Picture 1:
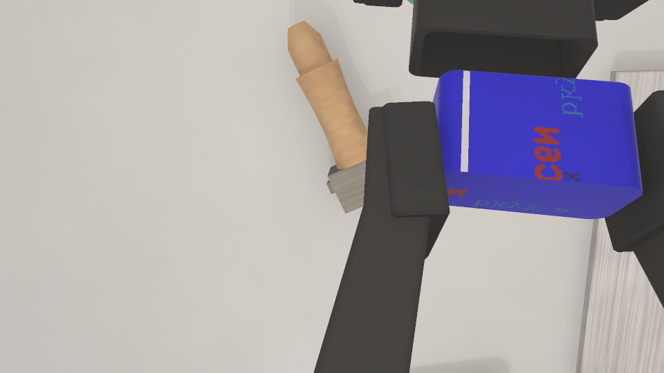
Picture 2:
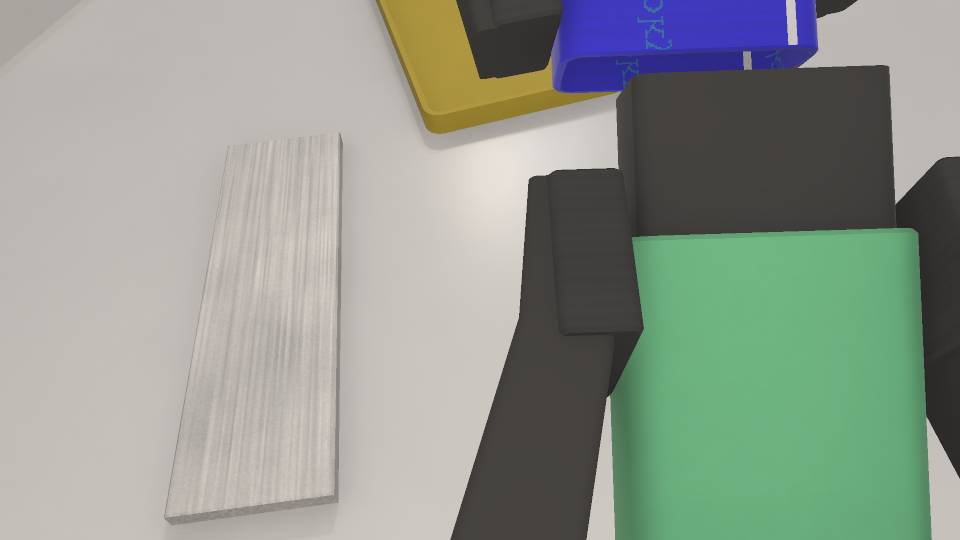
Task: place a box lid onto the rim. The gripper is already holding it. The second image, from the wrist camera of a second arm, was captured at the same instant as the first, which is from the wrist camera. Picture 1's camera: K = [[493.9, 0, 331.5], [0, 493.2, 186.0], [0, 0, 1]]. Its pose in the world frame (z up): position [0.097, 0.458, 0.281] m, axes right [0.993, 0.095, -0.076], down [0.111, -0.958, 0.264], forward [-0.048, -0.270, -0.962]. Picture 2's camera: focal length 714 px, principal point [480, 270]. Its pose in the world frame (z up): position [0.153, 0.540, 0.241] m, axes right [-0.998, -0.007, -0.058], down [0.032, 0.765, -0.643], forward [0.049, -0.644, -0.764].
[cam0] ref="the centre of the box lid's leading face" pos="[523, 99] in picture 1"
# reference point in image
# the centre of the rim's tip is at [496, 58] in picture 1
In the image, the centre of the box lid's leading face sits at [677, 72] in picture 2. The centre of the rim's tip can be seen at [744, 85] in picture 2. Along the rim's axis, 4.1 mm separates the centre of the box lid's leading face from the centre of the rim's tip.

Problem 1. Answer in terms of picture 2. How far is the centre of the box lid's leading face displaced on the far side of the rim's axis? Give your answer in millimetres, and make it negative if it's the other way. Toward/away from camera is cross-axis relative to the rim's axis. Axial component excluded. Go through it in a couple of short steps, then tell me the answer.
Picture 2: leading end at [677, 72], rim at [744, 85]
Picture 1: leading end at [523, 99], rim at [496, 58]
Let g be the gap along the axis, d the offset away from picture 2's camera, and s the offset to the right in picture 2
s ≈ -8.8 mm
In picture 2 it looks 3.0 mm out along the axis: 0.97 g - 0.24 d - 0.01 s = 3.0
In picture 1 it looks 8.4 mm out along the axis: 0.79 g + 0.52 d - 0.33 s = 8.4
Solving: g = 4.1 mm, d = 4.4 mm
Final answer: 4.4
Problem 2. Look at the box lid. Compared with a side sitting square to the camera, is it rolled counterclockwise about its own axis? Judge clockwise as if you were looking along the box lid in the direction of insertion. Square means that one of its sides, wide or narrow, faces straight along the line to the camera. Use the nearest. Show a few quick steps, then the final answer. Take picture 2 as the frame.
Across its leading end, its midline runs from [555, 76] to [799, 67]
Square to the camera, that would run from [556, 86] to [810, 56]
So it's rolled about 15° counterclockwise
Final answer: Yes
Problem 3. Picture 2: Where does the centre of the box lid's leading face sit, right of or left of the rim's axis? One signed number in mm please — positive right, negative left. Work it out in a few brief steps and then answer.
Leading end at [677, 72], rim at [744, 85]
Gap along the axis ≈ 4.1 mm
Pushed straight on, it lands at [678, 100]
Its miss has a component of 66.2 px left
Scale that way ≈ 7.56 px/mm
Offset = 66.2 / 7.56 = 8.8 mm
Final answer: -8.8
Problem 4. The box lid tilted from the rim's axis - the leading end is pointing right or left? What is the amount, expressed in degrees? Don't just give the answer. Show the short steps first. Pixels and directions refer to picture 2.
Leading end at [677, 72]
10 mm back along its center line: [674, 4]
If it were straight, that would be at [674, 3]
The difference has a component of 0.8 px left
At about 7.2 px/mm, that's 0.8 / 7.2 = 0.1 mm
Its tail end leans asin(0.1 / 10) = 1° that way, so its leading end points right
Final answer: Right, 1 deg
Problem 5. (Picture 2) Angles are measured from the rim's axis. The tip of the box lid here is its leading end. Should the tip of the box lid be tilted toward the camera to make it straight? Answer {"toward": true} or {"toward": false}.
{"toward": false}
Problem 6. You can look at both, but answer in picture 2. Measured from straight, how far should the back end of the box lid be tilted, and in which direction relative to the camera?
2°, toward the camera
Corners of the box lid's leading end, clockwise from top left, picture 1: [441, 67], [638, 82], [594, 128], [428, 114]
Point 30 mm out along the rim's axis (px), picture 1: [498, 203]
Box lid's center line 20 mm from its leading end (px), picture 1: [525, 192]
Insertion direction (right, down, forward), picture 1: [0.12, -0.91, 0.39]
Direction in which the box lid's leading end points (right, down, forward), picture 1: [0.12, -0.93, 0.36]
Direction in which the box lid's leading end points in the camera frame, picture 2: [0.03, 1.00, -0.06]
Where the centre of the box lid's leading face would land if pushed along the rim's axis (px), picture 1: [522, 82]
